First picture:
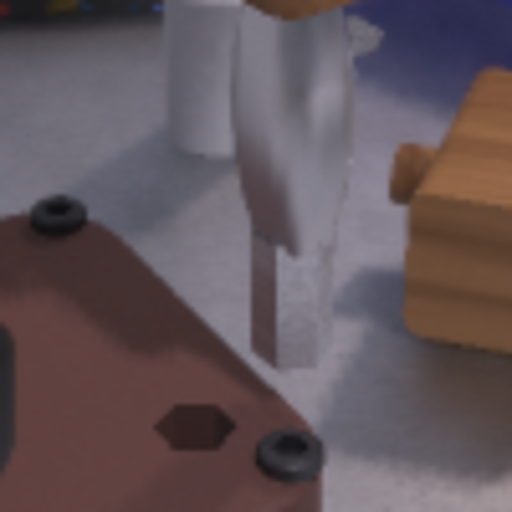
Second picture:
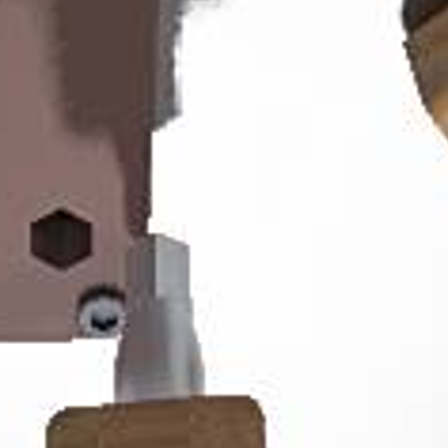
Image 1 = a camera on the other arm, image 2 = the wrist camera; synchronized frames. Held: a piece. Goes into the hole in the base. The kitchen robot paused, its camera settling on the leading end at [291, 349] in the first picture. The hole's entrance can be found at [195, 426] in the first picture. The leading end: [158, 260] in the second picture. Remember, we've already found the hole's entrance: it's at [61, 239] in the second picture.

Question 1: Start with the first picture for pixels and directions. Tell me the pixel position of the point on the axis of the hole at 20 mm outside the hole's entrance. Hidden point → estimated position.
[190, 264]

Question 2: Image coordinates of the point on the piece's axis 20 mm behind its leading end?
[292, 184]

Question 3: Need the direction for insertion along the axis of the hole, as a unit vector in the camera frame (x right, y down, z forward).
[0.00, 0.85, 0.53]

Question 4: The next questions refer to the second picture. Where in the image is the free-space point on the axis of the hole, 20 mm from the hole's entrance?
[54, 328]

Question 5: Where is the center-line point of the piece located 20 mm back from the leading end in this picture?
[160, 353]

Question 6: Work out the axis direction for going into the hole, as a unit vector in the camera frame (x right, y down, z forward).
[0.04, -0.66, 0.75]

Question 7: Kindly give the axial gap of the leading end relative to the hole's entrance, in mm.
5.3

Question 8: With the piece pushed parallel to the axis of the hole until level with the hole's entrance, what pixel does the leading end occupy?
[158, 238]

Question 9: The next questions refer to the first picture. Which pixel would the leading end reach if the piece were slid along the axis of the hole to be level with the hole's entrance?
[291, 390]

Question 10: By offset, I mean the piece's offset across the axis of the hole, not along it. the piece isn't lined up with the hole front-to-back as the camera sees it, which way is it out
back, away from the camera

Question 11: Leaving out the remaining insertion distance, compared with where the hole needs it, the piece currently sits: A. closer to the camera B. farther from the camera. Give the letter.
B

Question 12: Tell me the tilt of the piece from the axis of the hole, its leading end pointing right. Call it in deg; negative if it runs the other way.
0.0
